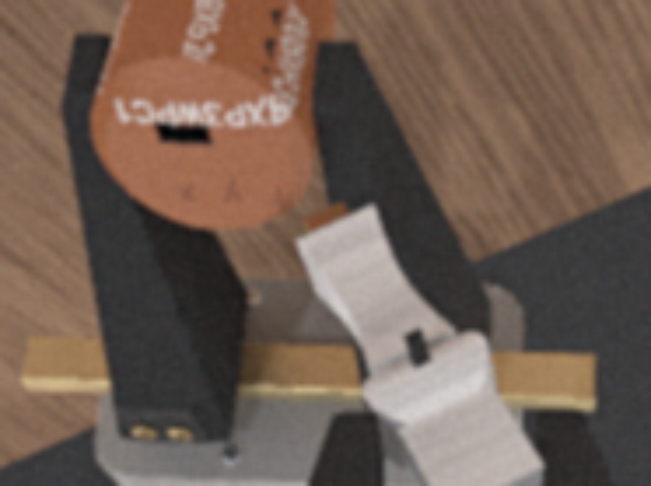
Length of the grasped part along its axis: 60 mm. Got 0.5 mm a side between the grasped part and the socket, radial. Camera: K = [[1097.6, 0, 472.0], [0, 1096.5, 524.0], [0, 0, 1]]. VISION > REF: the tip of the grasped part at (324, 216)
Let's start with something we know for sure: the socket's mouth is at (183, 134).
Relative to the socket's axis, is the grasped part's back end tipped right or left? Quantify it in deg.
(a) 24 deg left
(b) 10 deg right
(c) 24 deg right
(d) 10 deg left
c
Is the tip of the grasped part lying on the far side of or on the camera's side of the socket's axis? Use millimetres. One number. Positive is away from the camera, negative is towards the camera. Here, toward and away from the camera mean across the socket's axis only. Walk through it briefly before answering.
Tip at (324, 216), socket at (183, 134)
Gap along the axis ≈ 3.9 mm
Pushed straight in, it lands at (327, 197)
Its miss has a component of 23.9 px away from the camera
Scale that way ≈ 5.04 px/mm
Offset = 23.9 / 5.04 = 4.7 mm
=> 4.7
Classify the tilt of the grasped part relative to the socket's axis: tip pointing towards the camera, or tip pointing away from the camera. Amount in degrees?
away, 15 deg
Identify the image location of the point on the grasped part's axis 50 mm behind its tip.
(465, 450)
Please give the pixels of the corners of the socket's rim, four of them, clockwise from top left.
(155, 123), (206, 125), (211, 144), (161, 142)
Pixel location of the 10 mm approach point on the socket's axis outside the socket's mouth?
(171, 184)
